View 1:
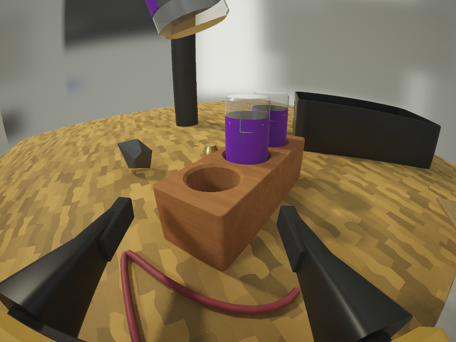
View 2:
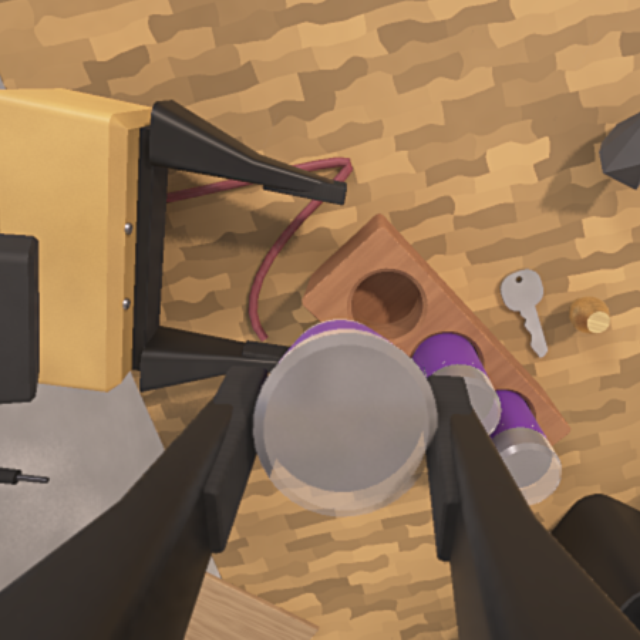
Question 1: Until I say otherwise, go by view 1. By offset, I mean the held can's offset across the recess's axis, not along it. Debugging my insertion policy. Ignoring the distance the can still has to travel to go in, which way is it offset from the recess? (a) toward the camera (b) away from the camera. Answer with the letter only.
a
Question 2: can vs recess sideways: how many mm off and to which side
5.8 mm, left
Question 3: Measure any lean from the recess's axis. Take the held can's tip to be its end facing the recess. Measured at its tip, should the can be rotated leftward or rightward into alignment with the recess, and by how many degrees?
Leftward, 18°
